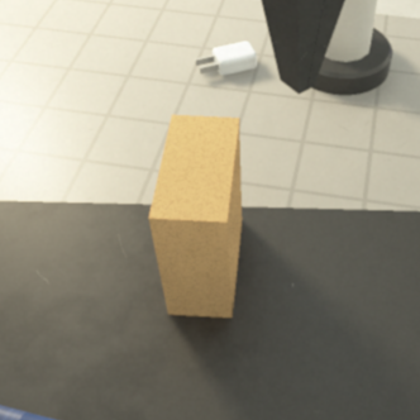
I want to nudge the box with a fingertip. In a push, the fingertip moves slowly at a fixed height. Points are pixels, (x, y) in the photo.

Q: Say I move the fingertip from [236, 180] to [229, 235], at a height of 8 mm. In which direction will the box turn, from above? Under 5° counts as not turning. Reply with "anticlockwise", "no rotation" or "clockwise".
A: clockwise
